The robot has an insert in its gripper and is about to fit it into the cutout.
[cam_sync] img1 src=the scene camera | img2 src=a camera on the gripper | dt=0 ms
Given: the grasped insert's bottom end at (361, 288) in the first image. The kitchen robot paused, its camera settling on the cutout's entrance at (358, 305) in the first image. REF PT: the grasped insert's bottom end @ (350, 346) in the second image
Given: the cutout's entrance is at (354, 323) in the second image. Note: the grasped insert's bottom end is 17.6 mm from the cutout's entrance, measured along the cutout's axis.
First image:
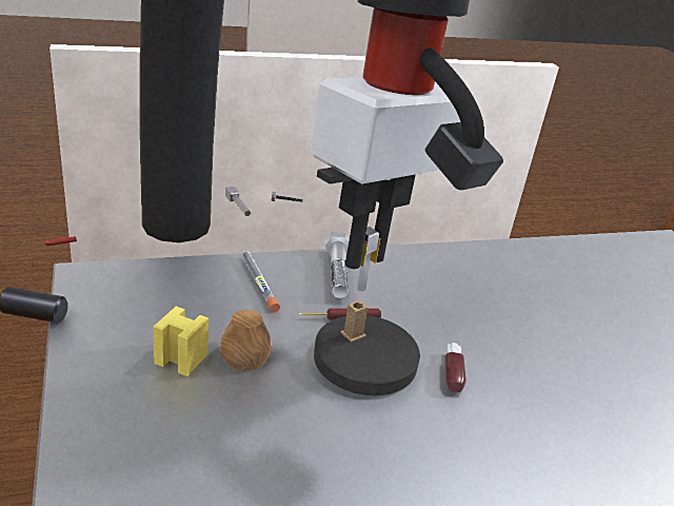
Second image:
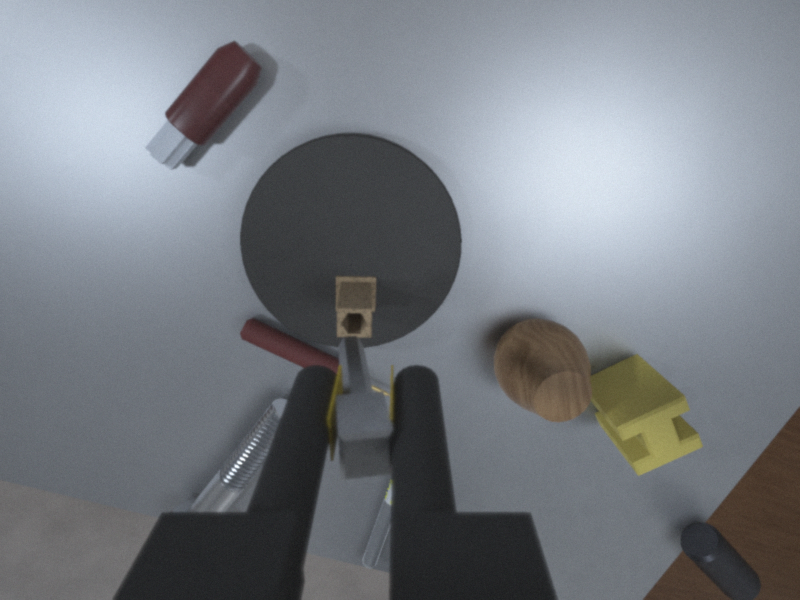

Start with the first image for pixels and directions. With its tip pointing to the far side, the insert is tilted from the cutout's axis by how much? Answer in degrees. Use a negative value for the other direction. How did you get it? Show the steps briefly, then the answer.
Tip at (361, 288)
50 mm back along its center line: (367, 240)
If it were straight, that would be at (369, 237)
The difference has a component of 3.1 px to the near side
At about 0.62 px/mm, that's 3.1 / 0.62 = 5.0 mm
Its back end leans asin(5.0 / 50) = 6° that way, so its tip points to the far side
Answer: +6
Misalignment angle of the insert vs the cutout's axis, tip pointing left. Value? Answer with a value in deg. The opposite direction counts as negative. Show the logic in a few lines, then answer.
Tip at (361, 288)
50 mm back along its center line: (367, 240)
If it were straight, that would be at (369, 237)
The difference has a component of 1.5 px left
At about 1.25 px/mm, that's 1.5 / 1.25 = 1.2 mm
Its back end leans asin(1.2 / 50) = 1° that way, so its tip points right
Answer: -1
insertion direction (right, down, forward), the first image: [-0.12, 0.85, 0.52]
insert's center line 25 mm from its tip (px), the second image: (355, 381)
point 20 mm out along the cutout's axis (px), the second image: (352, 348)
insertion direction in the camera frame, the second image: [-0.07, -0.36, 0.93]
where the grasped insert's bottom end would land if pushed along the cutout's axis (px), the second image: (352, 324)
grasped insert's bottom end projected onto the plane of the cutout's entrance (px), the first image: (358, 305)
